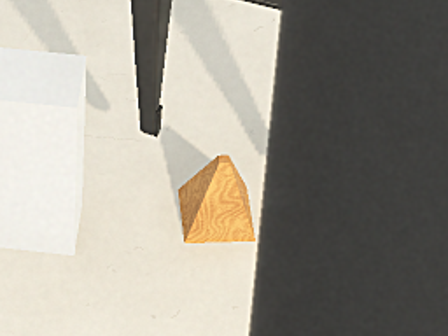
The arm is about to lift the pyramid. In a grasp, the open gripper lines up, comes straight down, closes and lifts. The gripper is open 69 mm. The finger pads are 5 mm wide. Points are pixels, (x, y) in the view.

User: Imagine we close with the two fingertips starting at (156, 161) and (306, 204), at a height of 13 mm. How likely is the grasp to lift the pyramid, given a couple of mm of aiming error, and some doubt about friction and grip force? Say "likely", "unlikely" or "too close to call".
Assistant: too close to call
